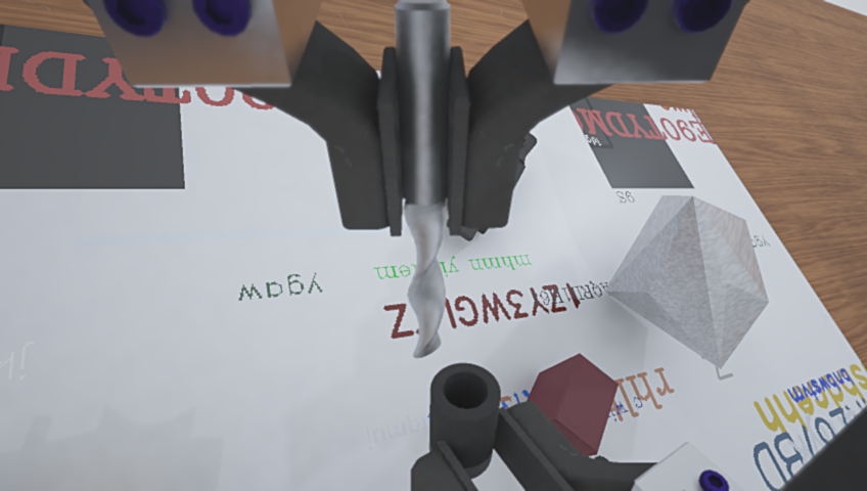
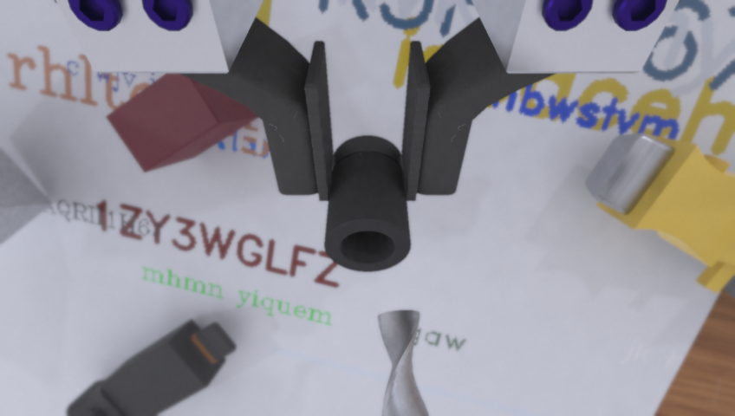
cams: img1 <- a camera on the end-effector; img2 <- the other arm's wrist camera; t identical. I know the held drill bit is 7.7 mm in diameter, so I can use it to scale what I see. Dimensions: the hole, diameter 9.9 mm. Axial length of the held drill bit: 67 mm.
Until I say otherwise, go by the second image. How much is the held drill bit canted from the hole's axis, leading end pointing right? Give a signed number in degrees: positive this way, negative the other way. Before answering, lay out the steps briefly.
Leading end at [398, 314]
10 mm back along its center line: [402, 371]
If it were straight, that would be at [401, 371]
The difference has a component of 0.8 px right
At about 6.15 px/mm, that's 0.8 / 6.15 = 0.1 mm
Its tail end leans asin(0.1 / 10) = 1° that way, so its leading end points left
Answer: -1
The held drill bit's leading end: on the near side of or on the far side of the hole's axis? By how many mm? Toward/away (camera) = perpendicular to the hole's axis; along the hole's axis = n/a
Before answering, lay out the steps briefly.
The second image: leading end at [398, 314], hole at [367, 249]
The first image: leading end at [427, 348], hole at [465, 389]
Let g be the gap along the axis, d the offset away from the second image's camera, and s the offset to the right in the second image
s ≈ 5.2 mm
In the second image it looks 11.8 mm out along the axis: 0.8 g + 0.6 d - 0.03 s = 11.8
In the first image it looks -9.0 mm across the axis (right is positive): -0.65 d - 0.76 s = -9.0
Solving: g = 9.1 mm, d = 7.8 mm
Answer: 7.8 mm to the far side
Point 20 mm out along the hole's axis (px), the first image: [470, 323]
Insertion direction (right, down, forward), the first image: [-0.01, 0.82, 0.57]
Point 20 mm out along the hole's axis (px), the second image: [367, 358]
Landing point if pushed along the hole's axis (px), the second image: [395, 271]
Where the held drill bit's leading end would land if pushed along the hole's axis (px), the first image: [427, 376]
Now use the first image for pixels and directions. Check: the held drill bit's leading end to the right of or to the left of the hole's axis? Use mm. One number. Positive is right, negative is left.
-8.8
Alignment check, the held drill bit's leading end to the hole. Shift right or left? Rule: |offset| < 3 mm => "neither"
Right
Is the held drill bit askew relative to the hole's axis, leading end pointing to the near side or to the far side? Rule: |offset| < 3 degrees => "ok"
ok
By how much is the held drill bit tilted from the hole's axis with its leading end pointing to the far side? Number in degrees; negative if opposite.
0
